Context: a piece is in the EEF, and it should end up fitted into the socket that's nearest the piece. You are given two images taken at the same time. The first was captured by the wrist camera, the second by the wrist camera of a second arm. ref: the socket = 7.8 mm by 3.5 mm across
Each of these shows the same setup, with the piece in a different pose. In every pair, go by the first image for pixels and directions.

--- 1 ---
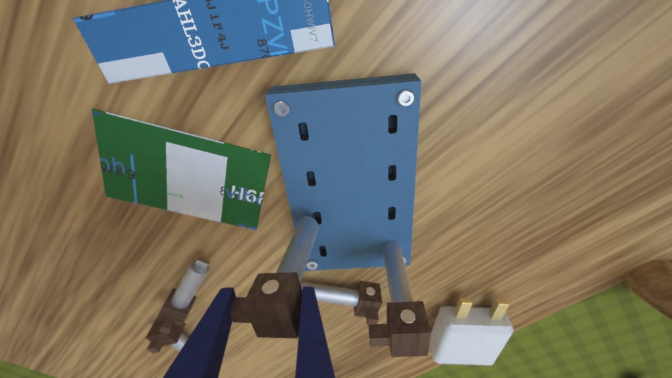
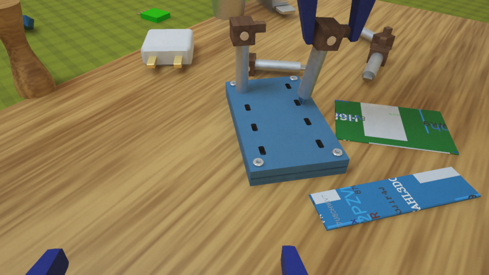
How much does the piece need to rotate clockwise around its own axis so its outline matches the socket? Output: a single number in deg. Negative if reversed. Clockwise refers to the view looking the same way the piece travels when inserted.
5.6
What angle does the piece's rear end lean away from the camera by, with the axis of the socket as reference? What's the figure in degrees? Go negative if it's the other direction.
-3.3
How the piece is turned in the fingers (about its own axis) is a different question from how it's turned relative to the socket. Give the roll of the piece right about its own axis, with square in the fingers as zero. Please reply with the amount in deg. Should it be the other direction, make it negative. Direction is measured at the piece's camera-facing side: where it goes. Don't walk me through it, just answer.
-11.2
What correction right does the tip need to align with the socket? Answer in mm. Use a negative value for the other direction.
2.8
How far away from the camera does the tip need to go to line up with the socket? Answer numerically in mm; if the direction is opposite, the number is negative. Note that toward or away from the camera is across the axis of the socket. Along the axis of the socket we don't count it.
0.4
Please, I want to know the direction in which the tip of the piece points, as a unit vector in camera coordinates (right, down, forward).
[0.16, -0.48, 0.86]
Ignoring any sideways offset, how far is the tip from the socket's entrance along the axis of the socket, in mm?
1.1 mm

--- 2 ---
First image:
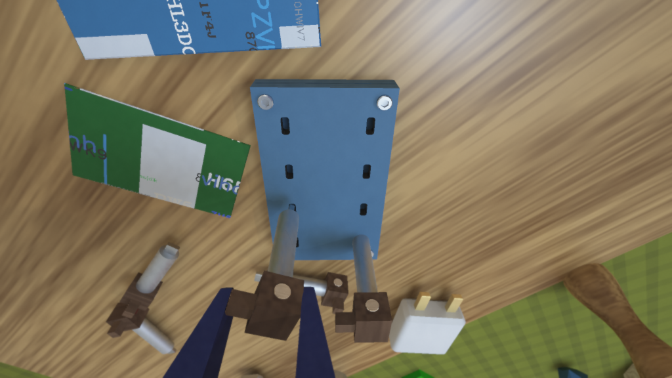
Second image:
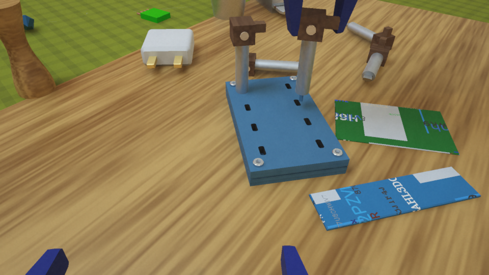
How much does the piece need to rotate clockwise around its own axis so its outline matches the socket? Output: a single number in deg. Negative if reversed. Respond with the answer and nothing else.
-22.2
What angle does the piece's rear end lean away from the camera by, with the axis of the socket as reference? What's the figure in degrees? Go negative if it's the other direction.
0.0
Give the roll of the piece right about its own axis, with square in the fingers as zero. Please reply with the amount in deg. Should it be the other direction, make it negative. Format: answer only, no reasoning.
22.2
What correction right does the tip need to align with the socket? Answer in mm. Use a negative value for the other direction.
1.2
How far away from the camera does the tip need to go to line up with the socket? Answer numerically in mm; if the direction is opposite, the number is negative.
5.1
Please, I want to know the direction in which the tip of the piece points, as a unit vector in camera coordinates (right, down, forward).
[-0.03, -0.57, 0.82]
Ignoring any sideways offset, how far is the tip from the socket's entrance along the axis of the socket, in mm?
6.5 mm

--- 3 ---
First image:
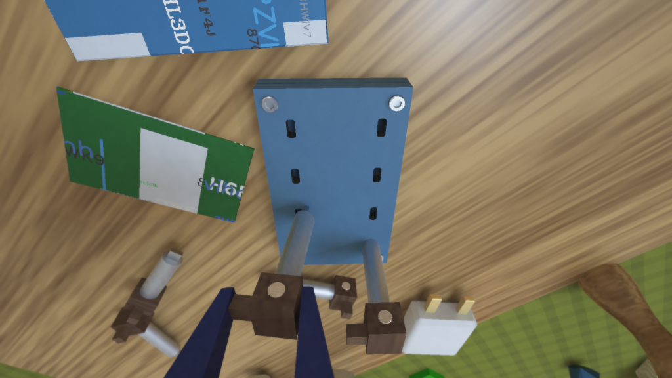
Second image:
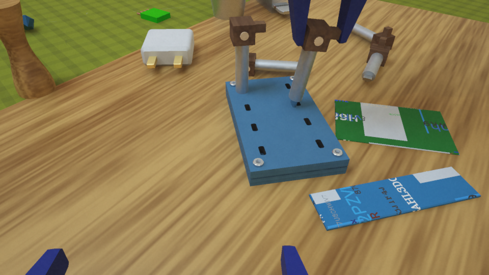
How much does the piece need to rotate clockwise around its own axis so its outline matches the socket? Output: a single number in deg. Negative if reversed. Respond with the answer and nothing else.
-0.9
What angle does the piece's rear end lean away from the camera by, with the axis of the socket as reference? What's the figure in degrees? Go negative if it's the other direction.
-1.4
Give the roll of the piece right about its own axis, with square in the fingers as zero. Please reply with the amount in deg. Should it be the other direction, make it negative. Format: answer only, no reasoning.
0.2
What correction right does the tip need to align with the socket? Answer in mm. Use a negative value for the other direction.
-3.5
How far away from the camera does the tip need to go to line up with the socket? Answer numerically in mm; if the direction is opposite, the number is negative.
3.1
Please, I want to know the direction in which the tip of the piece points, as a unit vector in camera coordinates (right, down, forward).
[0.11, -0.56, 0.82]
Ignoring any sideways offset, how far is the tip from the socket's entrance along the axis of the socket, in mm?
0.4 mm

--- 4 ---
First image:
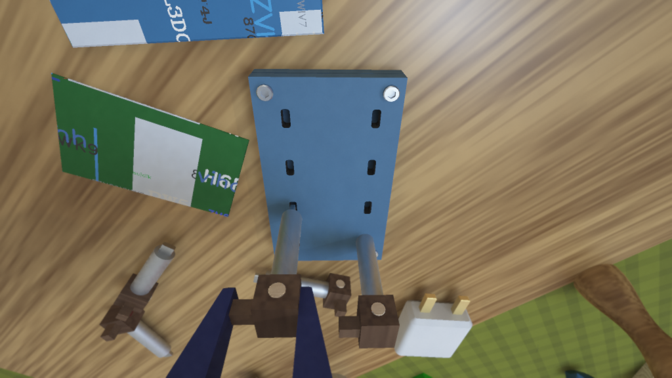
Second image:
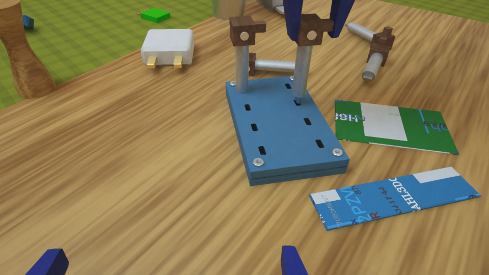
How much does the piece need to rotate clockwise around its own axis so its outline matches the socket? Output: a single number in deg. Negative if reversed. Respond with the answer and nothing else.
0.0
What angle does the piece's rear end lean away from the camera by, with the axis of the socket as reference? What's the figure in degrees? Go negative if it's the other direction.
0.0
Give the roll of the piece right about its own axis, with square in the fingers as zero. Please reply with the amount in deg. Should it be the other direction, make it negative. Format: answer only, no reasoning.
0.0
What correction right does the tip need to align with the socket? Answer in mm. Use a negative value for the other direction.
0.0
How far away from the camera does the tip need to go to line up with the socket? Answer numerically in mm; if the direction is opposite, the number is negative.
0.0
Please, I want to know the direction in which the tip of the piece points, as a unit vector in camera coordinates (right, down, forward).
[-0.03, -0.57, 0.82]
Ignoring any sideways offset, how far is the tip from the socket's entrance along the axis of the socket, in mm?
1.4 mm

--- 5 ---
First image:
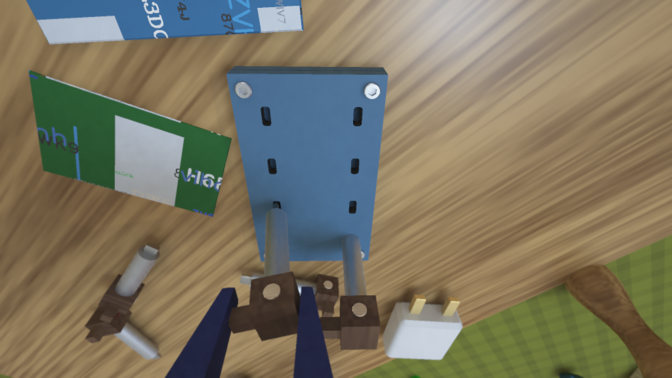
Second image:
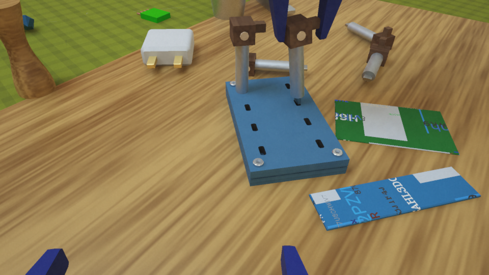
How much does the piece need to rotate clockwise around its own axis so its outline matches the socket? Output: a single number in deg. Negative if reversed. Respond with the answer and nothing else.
7.1
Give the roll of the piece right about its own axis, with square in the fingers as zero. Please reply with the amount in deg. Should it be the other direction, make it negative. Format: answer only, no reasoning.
-7.0
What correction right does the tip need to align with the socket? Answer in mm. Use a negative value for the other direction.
0.2
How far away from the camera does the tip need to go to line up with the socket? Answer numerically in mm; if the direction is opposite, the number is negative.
0.0
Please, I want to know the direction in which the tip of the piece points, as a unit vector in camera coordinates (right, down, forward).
[-0.16, -0.59, 0.79]
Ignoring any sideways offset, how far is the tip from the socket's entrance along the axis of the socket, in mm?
0.8 mm
